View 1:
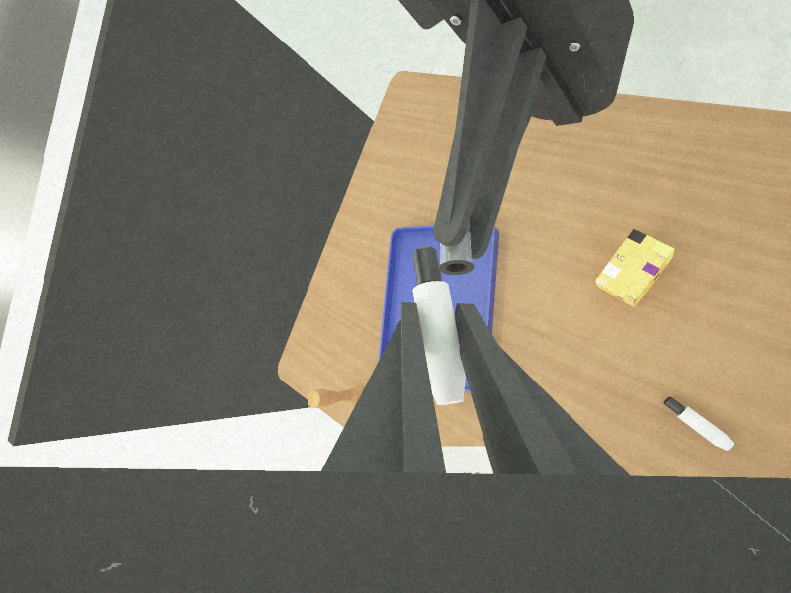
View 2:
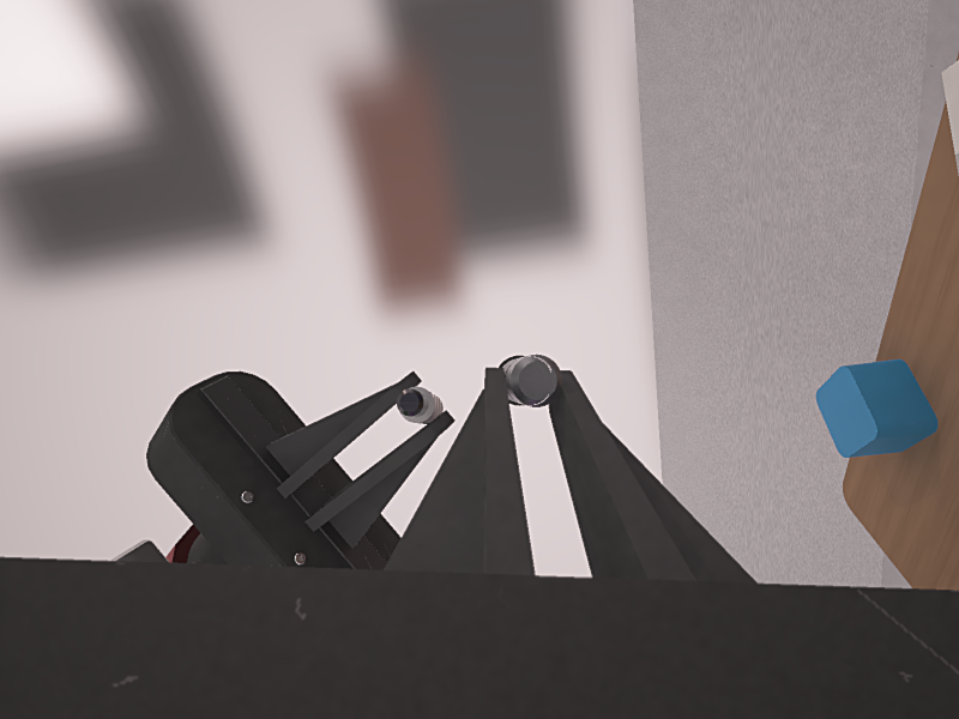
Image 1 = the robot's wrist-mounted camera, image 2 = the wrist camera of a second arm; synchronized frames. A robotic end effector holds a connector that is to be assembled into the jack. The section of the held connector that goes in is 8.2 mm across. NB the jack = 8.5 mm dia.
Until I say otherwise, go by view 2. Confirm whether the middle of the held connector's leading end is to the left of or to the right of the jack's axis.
left

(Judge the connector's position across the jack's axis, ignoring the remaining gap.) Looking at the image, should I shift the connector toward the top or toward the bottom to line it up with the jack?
Shift it toward the top of the image.

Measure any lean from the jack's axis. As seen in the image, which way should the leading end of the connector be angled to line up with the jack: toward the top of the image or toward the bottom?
bottom

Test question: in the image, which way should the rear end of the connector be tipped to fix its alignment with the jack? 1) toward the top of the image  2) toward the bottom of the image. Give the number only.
1

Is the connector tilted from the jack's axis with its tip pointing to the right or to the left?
left

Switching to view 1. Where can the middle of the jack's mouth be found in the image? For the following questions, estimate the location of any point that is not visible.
(456, 267)

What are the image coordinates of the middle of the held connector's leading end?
(424, 249)

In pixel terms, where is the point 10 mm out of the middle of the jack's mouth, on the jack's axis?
(457, 290)

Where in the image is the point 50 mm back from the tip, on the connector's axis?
(449, 399)

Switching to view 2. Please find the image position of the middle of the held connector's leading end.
(409, 402)

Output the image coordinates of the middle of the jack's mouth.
(519, 380)

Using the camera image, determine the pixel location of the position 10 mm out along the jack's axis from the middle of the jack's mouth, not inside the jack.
(514, 380)

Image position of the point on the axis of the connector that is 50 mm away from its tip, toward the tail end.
(429, 409)

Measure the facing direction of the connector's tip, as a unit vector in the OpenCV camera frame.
[-0.02, -0.14, -0.99]

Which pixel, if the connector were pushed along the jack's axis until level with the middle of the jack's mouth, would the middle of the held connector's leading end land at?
(407, 403)

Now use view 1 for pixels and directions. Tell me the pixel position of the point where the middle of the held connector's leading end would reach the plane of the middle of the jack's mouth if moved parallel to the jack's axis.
(423, 232)
